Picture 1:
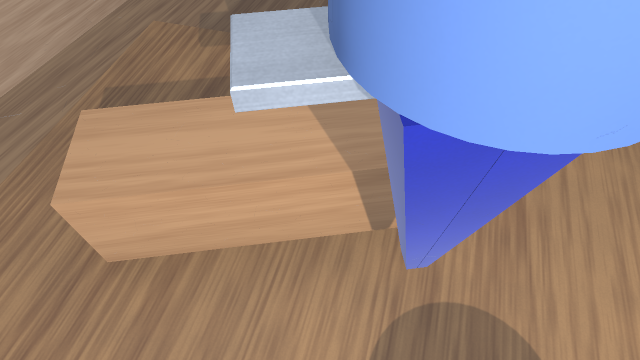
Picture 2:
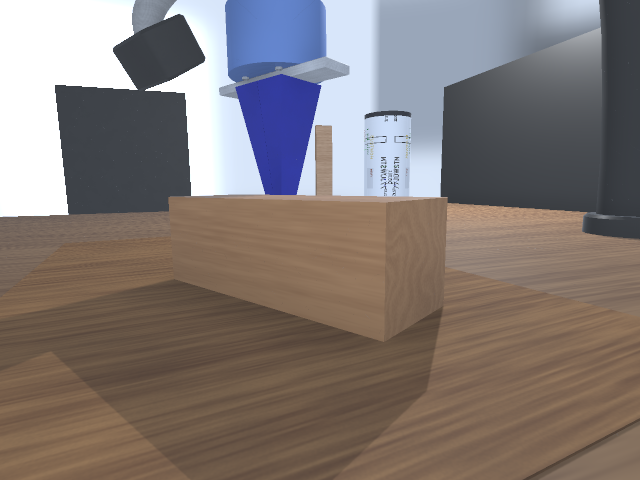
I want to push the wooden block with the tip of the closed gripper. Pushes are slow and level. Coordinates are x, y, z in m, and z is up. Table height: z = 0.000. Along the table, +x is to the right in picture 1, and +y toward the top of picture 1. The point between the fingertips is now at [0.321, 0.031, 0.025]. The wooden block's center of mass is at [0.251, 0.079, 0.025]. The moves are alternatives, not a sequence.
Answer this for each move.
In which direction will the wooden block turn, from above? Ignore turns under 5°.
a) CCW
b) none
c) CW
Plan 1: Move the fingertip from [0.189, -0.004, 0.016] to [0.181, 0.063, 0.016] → c
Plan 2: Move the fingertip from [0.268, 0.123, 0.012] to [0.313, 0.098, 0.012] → c
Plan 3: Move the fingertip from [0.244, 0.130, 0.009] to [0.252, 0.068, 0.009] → b
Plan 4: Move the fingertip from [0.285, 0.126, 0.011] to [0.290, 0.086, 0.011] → c
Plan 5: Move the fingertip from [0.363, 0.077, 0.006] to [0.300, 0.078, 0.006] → b
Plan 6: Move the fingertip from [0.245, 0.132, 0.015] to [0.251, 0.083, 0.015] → b
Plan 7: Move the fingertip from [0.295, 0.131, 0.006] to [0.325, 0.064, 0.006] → c
